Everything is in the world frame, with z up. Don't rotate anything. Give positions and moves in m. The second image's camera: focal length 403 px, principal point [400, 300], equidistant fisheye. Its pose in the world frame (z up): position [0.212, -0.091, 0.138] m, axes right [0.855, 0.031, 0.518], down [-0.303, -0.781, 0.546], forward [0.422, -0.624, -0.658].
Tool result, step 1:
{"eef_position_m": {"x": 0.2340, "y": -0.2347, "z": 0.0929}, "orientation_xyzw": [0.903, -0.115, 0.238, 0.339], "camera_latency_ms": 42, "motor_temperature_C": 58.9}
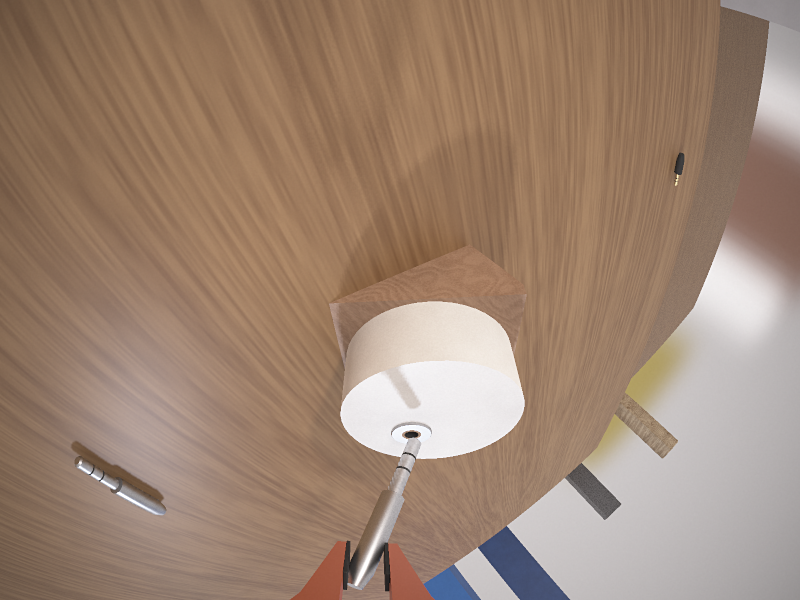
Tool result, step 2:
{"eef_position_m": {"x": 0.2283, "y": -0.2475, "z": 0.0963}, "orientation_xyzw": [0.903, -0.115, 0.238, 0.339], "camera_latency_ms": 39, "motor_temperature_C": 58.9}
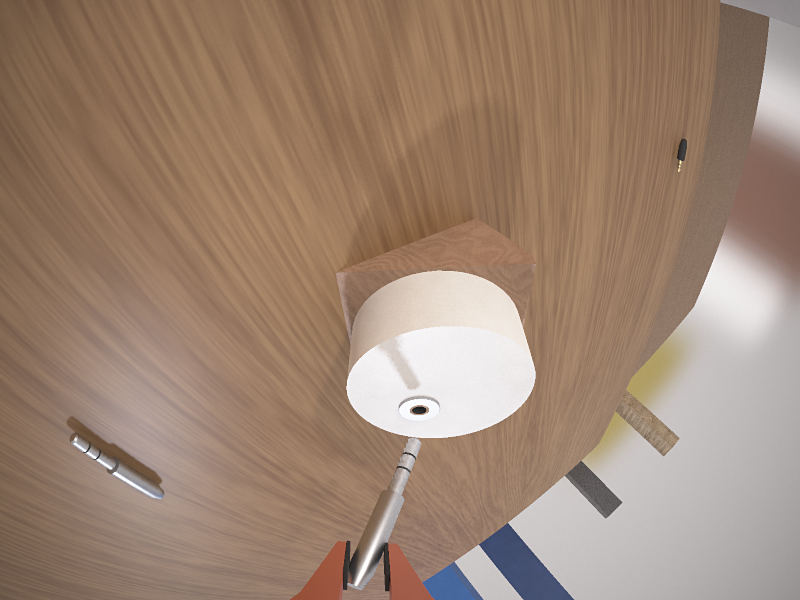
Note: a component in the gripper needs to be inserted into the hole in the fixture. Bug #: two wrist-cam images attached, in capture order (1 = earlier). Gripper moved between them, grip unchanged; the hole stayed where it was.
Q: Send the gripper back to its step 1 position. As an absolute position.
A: {"x": 0.2340, "y": -0.2347, "z": 0.0929}
